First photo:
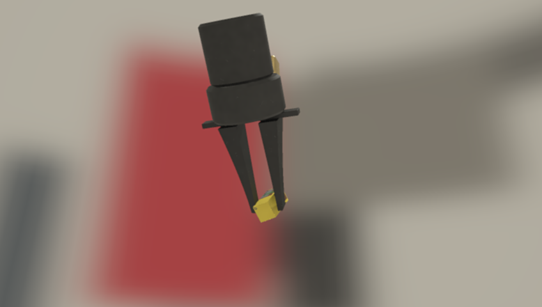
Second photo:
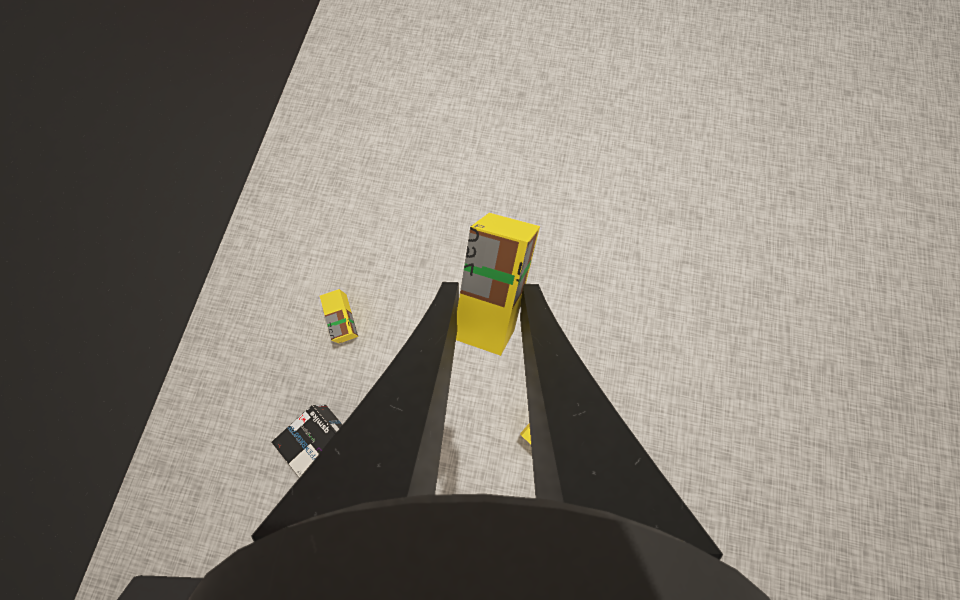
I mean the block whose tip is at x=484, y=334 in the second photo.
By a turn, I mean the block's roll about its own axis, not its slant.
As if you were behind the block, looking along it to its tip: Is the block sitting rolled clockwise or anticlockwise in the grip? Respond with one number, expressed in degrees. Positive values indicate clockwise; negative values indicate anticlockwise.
18
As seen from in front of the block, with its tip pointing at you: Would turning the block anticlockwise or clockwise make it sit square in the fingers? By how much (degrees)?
clockwise, 18°
